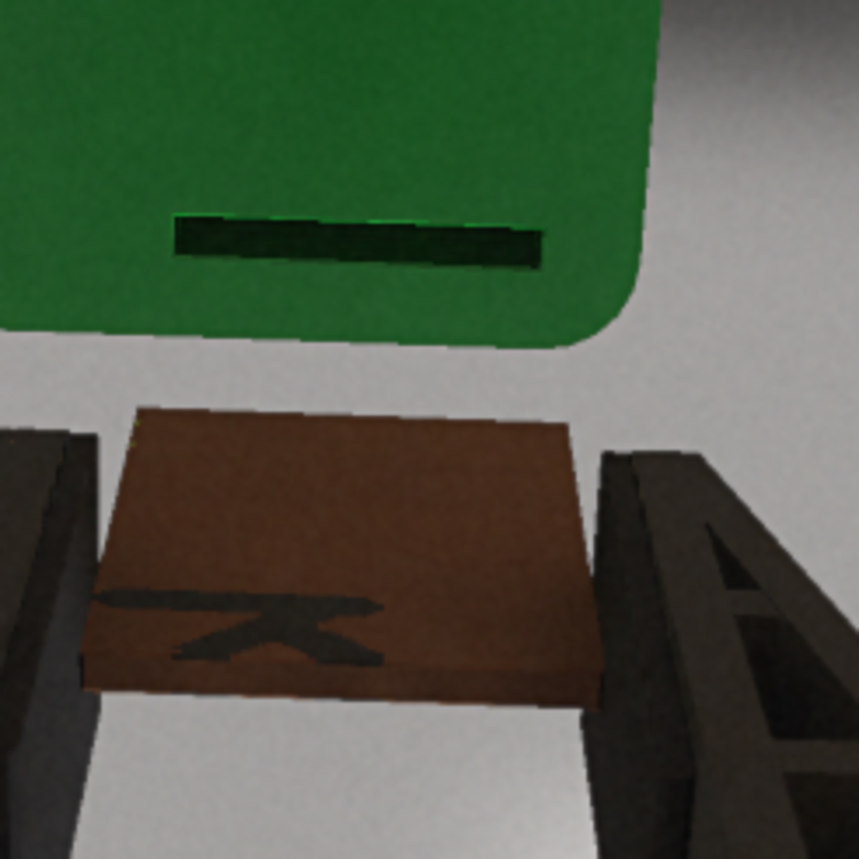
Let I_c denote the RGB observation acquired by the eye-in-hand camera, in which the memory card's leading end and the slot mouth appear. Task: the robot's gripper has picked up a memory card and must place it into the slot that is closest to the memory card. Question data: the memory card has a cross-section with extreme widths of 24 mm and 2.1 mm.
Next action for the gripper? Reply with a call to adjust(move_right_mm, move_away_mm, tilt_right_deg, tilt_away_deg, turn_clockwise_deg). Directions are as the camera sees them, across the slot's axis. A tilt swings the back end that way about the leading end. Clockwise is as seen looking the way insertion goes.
adjust(0.0, -0.3, 0, 0, 0)
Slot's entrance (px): (357, 243)
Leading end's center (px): (352, 431)
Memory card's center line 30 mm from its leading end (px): (342, 663)
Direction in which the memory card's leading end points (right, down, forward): [0.01, -0.46, 0.89]

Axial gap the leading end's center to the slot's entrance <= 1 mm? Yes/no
No
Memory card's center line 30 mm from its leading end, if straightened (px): (344, 662)
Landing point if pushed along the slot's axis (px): (358, 246)
